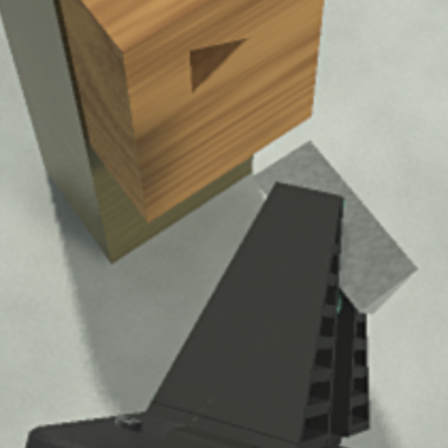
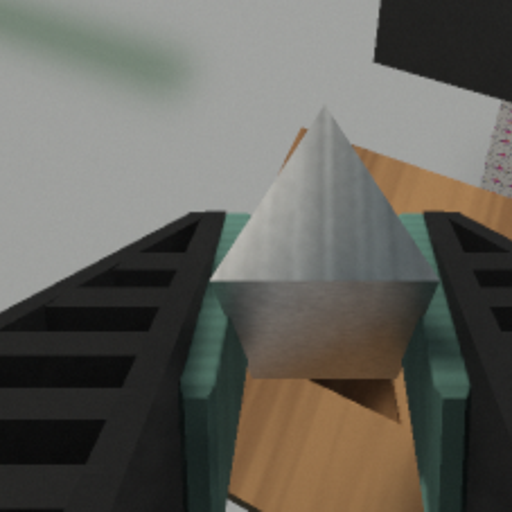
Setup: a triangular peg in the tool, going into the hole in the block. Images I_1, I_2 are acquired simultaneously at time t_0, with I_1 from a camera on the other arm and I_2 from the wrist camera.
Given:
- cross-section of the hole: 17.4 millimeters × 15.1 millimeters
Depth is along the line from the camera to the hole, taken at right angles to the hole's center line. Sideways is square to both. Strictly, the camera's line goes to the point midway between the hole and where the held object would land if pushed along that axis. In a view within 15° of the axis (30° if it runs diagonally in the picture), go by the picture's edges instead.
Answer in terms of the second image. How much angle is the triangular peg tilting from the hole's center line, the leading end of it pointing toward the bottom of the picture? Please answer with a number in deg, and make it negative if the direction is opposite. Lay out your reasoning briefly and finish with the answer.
Leading end at (324, 331)
30 mm back along its center line: (324, 228)
If it were straight, that would be at (286, 223)
The difference has a component of 5.9 px toward the bottom of the picture
At about 13.7 px/mm, that's 5.9 / 13.7 = 0.4 mm
Its rear end leans asin(0.4 / 30) = 1° that way, so its leading end points toward the top of the picture
Answer: -1
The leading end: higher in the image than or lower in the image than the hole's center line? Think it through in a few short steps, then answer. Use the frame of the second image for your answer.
Leading end at (324, 331), hole at (354, 357)
Gap along the axis ≈ 28.5 mm
Pushed straight in, it lands at (343, 384)
Its miss has a component of 27.6 px toward the bottom of the picture
Scale that way ≈ 8.14 px/mm
Offset = 27.6 / 8.14 = 3.4 mm
Answer: lower
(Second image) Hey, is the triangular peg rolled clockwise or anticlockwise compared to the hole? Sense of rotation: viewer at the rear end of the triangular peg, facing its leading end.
anticlockwise
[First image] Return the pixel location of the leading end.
(277, 168)
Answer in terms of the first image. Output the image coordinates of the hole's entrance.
(210, 61)
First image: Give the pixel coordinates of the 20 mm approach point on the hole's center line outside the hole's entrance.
(266, 128)
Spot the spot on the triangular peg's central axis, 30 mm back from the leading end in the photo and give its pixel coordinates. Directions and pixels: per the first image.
(374, 287)
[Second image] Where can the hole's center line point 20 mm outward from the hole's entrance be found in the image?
(344, 318)
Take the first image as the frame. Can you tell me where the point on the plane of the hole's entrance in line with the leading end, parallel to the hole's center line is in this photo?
(196, 70)
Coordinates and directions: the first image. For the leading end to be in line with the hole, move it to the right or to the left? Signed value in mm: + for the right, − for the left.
3.5
